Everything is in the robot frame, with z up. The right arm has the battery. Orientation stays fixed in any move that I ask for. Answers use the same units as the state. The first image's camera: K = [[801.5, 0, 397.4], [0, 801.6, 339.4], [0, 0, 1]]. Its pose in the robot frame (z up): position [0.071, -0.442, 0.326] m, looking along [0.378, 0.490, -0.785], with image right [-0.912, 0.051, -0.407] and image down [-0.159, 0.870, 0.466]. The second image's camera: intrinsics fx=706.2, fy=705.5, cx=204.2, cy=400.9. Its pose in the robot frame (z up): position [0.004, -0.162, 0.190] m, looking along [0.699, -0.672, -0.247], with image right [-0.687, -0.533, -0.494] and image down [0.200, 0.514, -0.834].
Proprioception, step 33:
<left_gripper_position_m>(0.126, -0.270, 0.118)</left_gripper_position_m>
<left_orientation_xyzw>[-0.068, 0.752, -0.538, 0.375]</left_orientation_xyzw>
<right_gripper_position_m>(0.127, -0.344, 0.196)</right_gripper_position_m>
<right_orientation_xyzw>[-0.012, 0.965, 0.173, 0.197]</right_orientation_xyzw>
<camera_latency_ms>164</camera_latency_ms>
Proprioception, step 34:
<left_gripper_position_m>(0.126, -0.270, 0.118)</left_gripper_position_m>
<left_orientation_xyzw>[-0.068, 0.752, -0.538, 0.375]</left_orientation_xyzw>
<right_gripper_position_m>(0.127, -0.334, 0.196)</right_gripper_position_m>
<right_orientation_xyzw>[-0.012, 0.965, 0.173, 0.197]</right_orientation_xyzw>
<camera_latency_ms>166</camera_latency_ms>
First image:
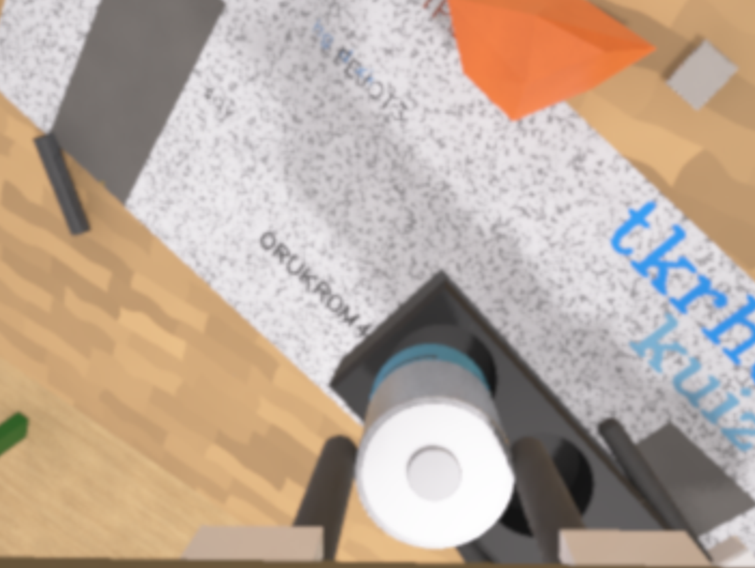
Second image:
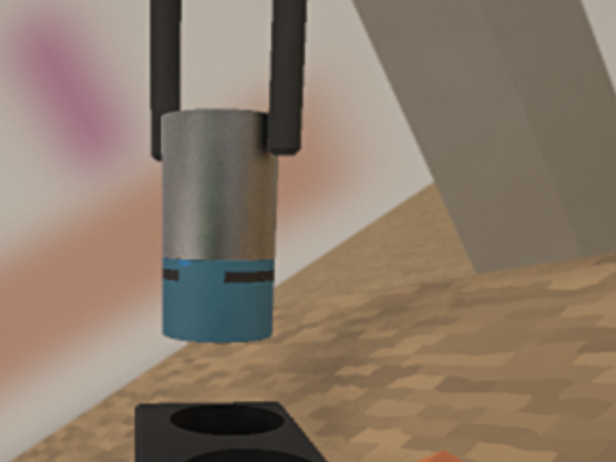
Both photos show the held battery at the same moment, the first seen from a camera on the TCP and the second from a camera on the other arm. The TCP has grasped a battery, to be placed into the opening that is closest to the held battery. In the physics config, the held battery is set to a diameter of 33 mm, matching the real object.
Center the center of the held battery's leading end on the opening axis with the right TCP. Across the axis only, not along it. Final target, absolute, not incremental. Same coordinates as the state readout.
(0.123, -0.334, 0.194)
